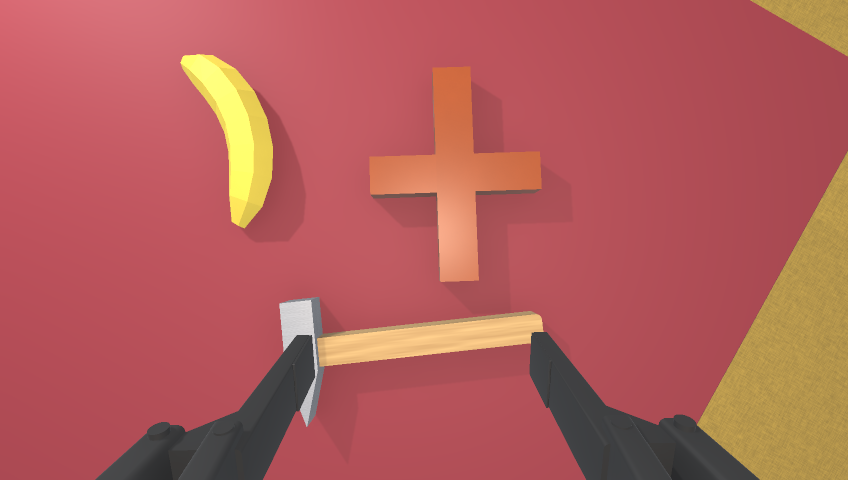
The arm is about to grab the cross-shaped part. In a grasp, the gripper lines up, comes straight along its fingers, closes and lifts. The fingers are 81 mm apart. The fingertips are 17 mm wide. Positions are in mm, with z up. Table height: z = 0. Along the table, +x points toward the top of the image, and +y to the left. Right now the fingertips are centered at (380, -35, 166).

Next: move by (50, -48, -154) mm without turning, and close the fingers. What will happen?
It's held firmly, and lifts cleanly.

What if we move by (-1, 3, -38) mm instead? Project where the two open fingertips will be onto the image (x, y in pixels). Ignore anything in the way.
(329, 339) and (502, 336)

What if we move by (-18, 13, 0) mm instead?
(277, 403) and (495, 400)

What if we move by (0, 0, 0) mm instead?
(313, 356) and (530, 353)

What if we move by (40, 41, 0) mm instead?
(206, 248) and (420, 246)
